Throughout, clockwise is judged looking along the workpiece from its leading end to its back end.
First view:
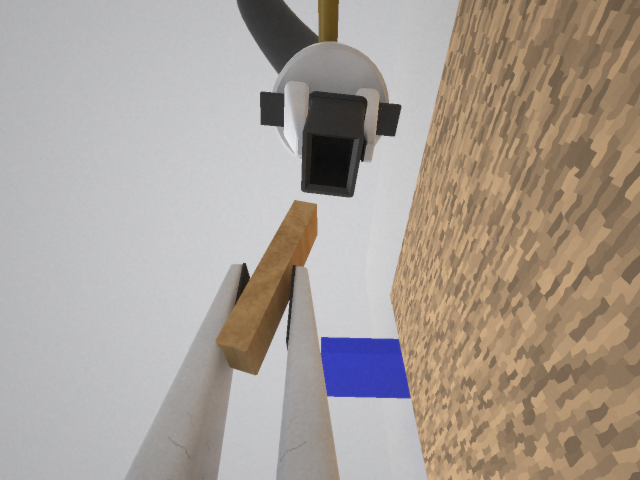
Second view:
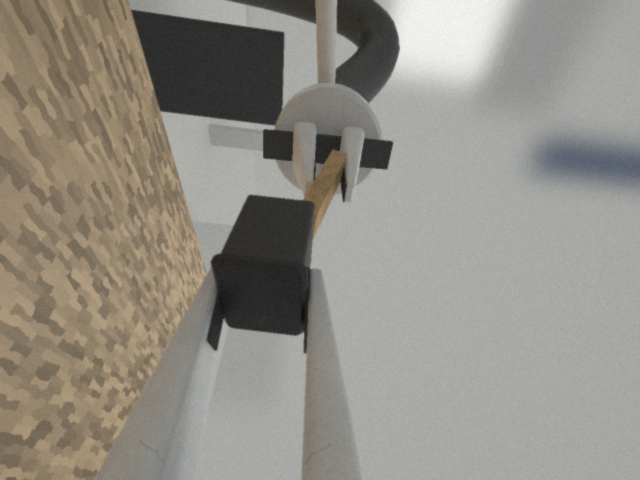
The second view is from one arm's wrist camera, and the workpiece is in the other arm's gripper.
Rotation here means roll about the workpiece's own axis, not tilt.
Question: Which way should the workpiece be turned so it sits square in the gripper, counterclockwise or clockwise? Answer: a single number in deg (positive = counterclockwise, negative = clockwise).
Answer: 3
